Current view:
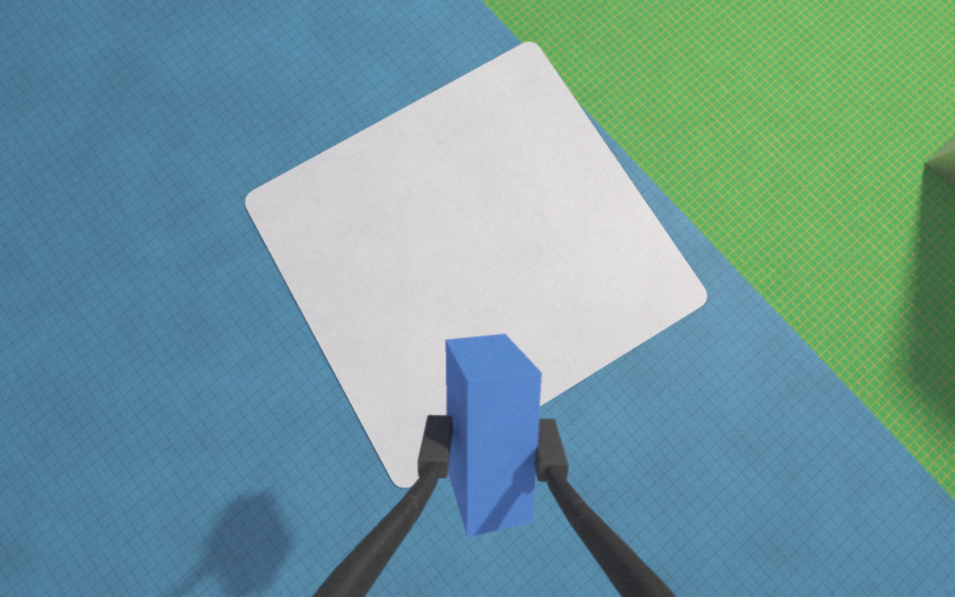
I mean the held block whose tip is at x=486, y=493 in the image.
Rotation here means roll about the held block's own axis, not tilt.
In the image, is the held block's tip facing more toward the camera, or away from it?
away

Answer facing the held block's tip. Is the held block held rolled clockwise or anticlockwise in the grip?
clockwise
